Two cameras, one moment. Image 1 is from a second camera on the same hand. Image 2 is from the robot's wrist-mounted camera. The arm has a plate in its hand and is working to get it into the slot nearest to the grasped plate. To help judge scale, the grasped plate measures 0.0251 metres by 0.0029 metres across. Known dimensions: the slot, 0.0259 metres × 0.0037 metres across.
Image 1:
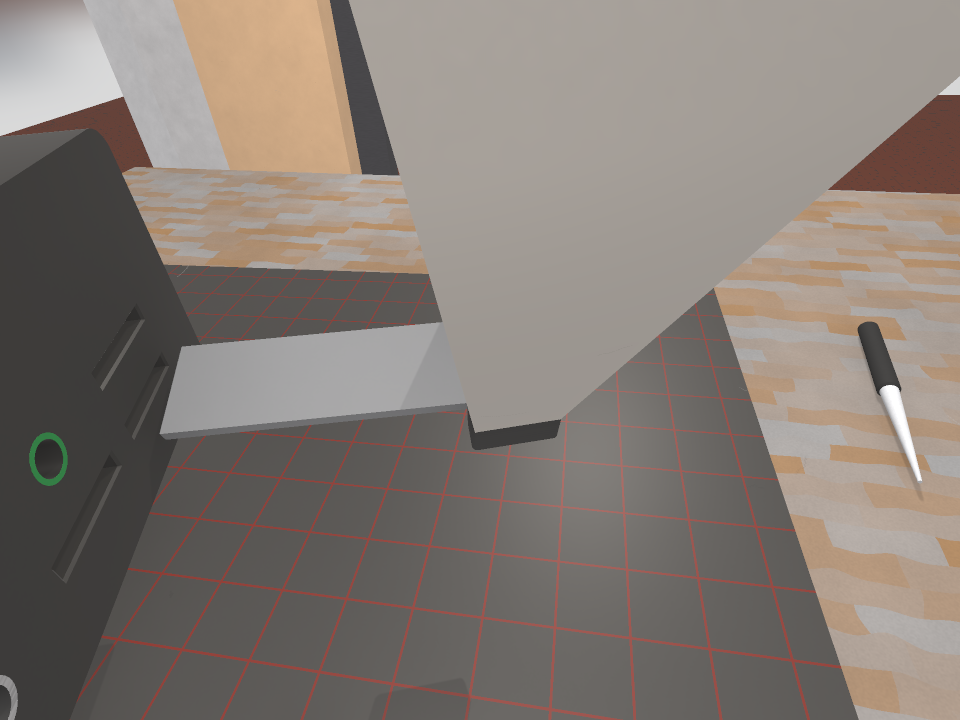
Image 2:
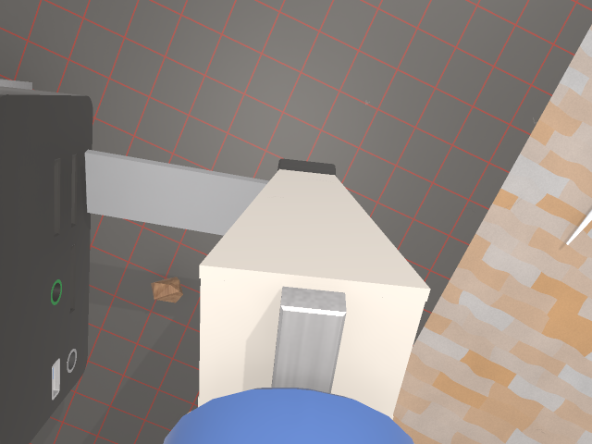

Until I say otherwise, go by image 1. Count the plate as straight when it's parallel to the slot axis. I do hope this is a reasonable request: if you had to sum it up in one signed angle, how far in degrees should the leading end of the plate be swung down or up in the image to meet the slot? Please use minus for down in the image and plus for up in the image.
-2°
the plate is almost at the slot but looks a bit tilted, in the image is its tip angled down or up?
its tip is angled up.
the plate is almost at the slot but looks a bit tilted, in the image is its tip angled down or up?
its tip is angled up.
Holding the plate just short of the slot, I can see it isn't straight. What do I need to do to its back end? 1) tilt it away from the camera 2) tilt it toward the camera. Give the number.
1
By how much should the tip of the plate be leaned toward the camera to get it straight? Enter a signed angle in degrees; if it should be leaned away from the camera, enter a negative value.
3°
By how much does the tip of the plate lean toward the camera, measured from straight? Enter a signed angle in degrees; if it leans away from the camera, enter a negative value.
-3°
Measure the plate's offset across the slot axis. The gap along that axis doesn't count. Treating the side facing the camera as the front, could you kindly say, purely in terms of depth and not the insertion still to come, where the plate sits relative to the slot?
Behind it
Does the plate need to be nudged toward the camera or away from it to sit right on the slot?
Toward it
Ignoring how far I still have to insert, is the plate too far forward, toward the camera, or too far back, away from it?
It's too far back.
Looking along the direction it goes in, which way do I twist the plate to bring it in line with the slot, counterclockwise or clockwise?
Twist it 18° clockwise.
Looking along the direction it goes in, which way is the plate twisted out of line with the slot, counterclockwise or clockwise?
It's twisted 18° counterclockwise out of line.
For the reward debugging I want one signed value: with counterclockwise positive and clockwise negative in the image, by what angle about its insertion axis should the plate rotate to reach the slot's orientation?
-18°
